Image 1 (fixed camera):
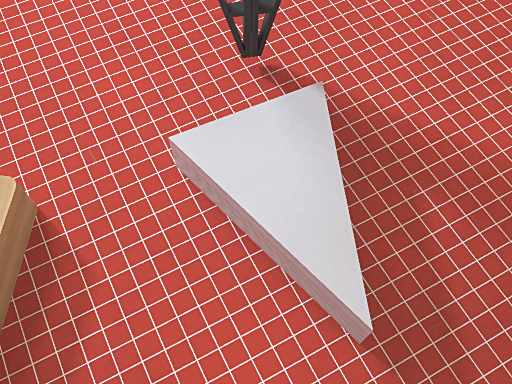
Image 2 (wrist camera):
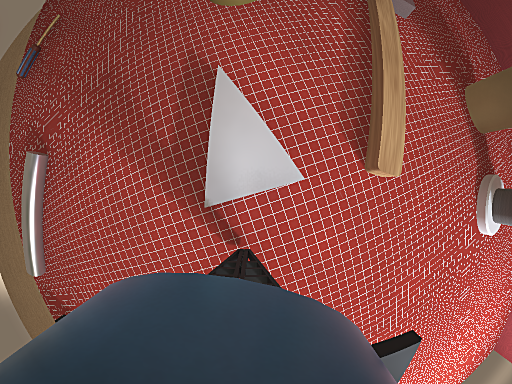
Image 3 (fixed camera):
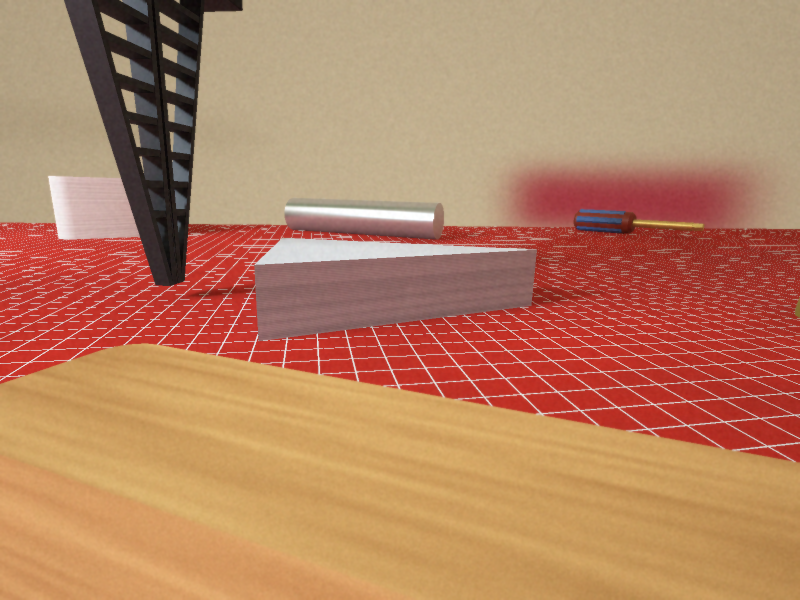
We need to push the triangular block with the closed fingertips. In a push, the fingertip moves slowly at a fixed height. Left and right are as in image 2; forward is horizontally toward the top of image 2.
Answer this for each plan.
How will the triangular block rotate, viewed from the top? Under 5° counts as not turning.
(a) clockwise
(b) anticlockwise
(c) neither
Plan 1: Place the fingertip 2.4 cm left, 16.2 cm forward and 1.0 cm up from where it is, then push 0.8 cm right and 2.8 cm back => c
